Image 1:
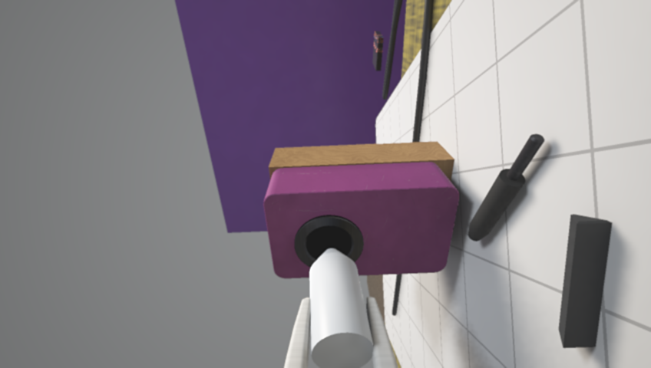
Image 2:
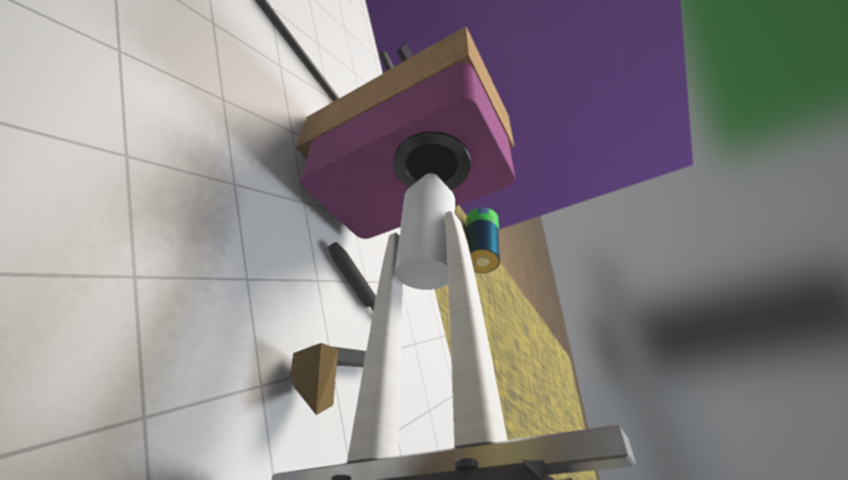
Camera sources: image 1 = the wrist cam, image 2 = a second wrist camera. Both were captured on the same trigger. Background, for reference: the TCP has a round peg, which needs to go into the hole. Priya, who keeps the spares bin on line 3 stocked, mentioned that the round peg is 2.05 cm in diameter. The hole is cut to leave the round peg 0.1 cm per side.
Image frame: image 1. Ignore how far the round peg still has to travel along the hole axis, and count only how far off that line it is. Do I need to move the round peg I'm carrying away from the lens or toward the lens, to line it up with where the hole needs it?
I need to move it away from the lens.
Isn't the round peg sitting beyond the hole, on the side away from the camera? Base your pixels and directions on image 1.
No
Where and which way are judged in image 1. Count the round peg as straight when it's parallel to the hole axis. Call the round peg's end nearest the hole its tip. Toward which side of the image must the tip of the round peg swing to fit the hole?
Right
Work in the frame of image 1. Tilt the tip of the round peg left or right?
Right
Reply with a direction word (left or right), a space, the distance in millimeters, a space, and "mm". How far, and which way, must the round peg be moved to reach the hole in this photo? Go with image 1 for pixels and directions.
left 1.0 mm
